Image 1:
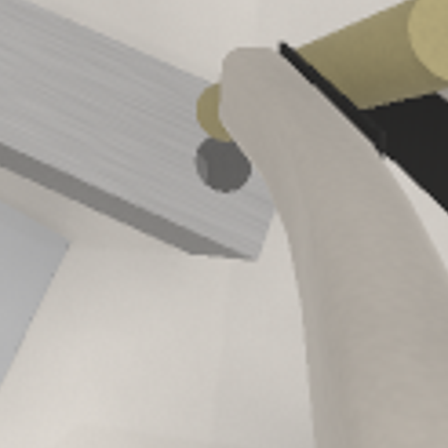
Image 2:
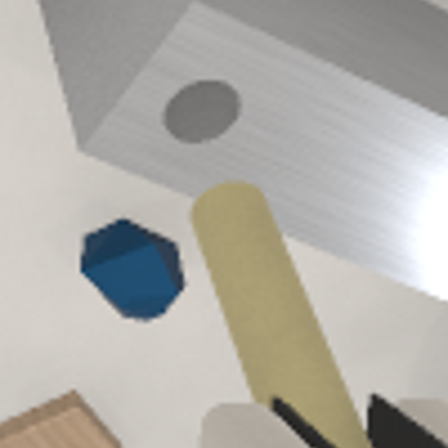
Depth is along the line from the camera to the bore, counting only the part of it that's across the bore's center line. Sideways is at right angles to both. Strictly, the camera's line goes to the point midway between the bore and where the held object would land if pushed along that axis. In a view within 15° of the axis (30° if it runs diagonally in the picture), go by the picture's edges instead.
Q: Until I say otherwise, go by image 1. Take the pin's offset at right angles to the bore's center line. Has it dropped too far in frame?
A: No

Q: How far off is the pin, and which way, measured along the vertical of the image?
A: 8.1 mm toward the top

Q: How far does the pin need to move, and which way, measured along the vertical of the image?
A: 8.1 mm toward the bottom
